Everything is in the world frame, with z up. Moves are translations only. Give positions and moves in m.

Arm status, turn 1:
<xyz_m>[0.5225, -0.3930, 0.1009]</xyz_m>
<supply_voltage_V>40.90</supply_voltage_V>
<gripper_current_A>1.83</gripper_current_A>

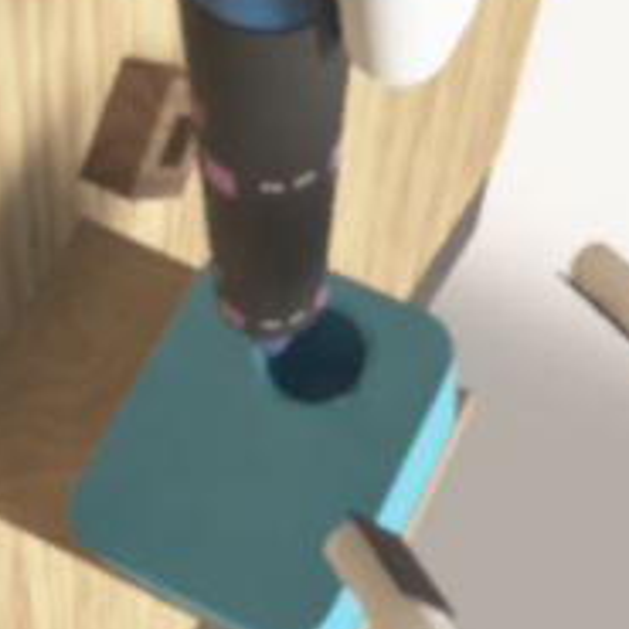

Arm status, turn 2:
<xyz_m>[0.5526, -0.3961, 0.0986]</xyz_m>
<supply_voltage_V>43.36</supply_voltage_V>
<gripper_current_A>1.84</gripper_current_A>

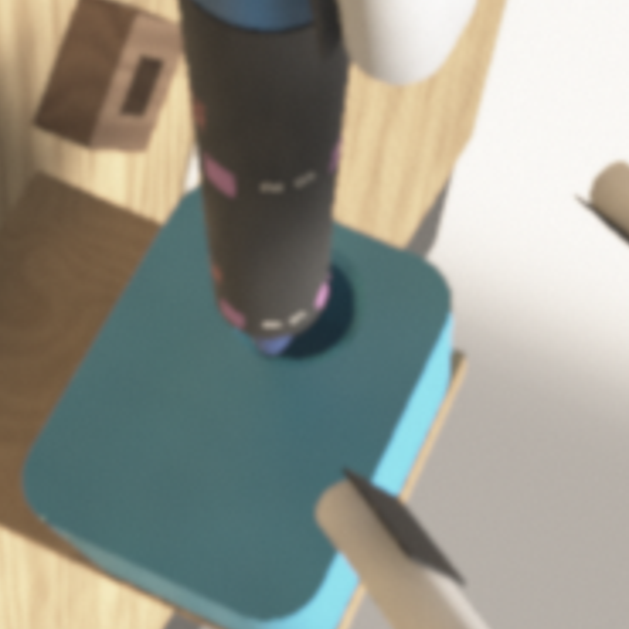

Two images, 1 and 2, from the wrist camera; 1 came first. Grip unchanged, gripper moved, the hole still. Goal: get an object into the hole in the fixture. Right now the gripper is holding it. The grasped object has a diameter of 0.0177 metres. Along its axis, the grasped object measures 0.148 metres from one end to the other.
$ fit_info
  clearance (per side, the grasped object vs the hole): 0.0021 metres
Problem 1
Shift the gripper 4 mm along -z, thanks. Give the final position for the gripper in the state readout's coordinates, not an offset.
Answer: [0.5526, -0.3961, 0.0946]
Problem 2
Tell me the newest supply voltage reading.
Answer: 43.36 V
